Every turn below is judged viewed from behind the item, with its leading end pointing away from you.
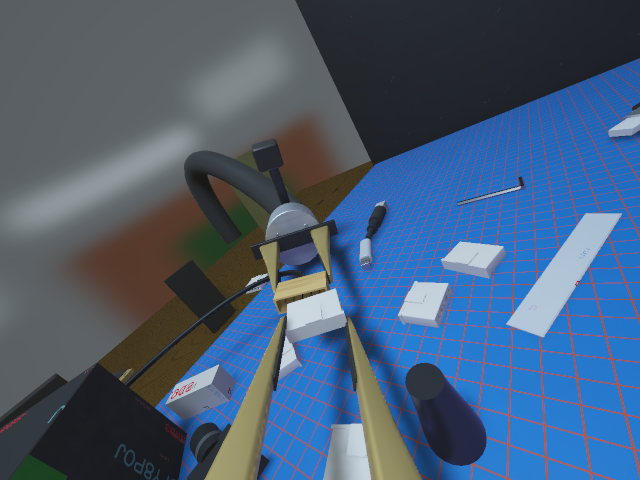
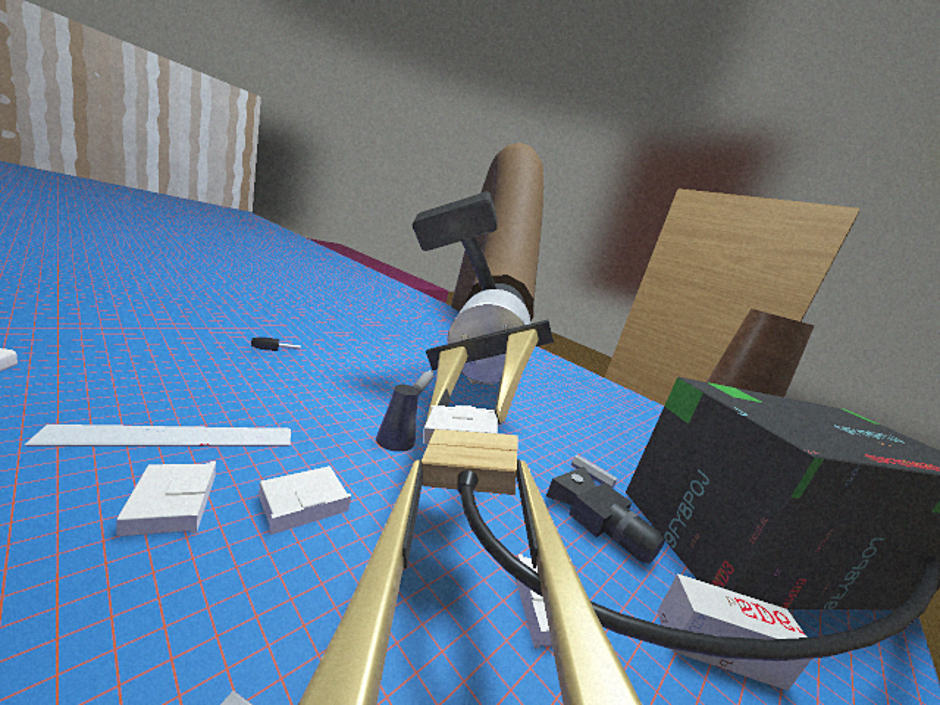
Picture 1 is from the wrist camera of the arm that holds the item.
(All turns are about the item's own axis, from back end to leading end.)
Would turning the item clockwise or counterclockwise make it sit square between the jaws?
Clockwise
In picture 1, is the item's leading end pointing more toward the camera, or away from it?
Away
